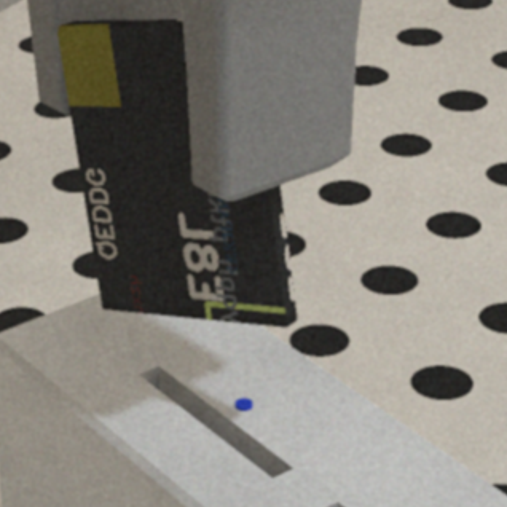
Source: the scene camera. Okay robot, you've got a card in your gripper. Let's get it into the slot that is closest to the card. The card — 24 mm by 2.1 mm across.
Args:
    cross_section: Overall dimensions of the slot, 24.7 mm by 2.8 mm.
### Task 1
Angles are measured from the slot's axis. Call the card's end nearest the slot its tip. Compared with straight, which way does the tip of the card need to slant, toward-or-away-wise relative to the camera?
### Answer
Away from the camera
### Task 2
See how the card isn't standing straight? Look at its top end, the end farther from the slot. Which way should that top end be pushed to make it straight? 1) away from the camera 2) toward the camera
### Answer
2
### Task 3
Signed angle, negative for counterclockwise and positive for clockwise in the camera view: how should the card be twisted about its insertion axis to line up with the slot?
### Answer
21°
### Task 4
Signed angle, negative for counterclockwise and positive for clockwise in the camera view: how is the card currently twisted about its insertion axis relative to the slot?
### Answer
-21°
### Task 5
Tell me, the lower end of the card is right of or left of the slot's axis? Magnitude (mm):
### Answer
left, 1.4 mm
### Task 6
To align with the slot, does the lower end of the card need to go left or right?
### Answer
right
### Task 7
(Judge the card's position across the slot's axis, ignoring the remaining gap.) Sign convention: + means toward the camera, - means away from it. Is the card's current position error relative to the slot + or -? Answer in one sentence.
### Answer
The error is -.
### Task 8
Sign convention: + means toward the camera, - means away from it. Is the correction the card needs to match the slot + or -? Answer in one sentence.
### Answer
The correction is +.
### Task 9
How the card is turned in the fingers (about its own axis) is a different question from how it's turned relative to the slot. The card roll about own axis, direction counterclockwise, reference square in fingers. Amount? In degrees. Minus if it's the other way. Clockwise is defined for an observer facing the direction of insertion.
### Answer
+21
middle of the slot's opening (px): [213, 419]
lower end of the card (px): [197, 315]
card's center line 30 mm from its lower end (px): [156, 40]
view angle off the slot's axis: 55°
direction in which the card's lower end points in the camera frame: [0.15, 0.93, 0.32]
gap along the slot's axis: 12.4 mm
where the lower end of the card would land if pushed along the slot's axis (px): [199, 411]
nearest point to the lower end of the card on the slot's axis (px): [210, 323]
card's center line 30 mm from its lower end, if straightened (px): [189, 58]
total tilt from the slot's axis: 14°
